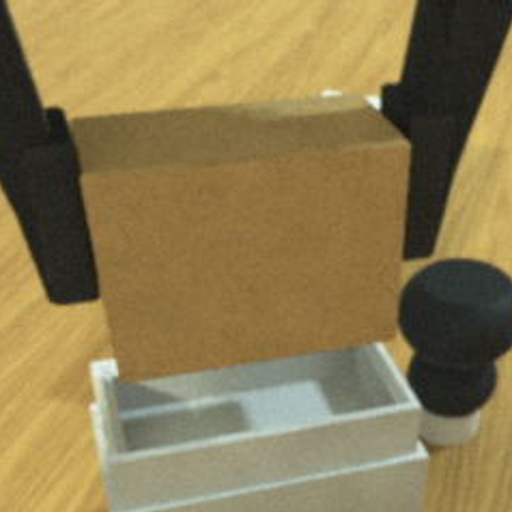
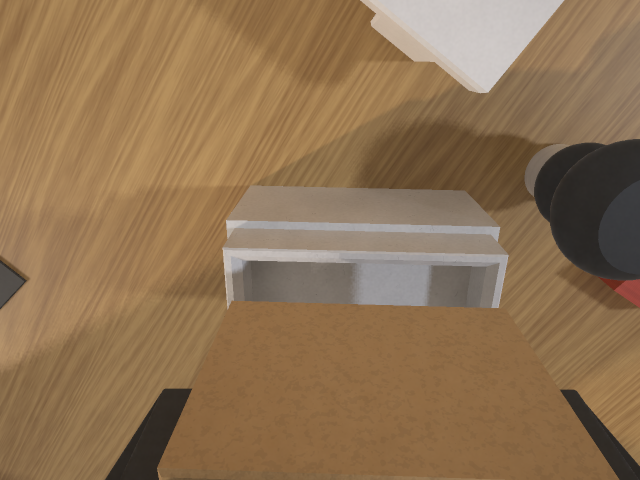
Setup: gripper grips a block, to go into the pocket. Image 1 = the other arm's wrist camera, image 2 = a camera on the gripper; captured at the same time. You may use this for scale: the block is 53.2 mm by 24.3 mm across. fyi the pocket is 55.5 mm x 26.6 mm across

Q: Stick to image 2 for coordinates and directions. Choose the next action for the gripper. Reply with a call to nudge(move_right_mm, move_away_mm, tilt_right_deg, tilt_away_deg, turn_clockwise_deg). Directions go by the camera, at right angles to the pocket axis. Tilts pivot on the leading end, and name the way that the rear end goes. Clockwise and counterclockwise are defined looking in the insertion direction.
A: nudge(0.0, -0.1, 0, 0, 0)
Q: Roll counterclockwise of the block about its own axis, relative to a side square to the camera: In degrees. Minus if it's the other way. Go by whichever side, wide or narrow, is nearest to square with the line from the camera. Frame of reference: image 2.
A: -7
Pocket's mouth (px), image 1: [251, 383]
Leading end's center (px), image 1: [248, 329]
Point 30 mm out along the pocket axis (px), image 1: [243, 249]
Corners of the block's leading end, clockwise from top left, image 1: [108, 318], [354, 283], [391, 340], [124, 383]
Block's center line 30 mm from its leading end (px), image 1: [238, 179]
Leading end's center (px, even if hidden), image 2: [364, 353]
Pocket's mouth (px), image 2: [361, 318]
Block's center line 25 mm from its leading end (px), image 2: [373, 457]
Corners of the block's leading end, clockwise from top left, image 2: [235, 301], [500, 309], [482, 401], [242, 393]
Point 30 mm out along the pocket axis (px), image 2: [370, 416]
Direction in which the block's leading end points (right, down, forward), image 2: [0.02, -0.37, 0.93]
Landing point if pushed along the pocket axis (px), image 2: [361, 318]
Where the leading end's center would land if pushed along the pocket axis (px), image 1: [252, 383]
